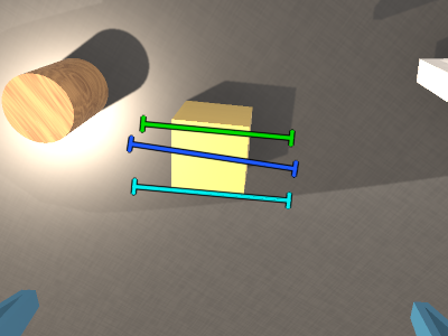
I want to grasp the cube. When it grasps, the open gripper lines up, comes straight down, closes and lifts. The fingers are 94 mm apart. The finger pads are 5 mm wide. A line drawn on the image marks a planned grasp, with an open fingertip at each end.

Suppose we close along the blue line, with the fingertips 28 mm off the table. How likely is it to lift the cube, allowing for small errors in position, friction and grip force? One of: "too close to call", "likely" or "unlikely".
likely
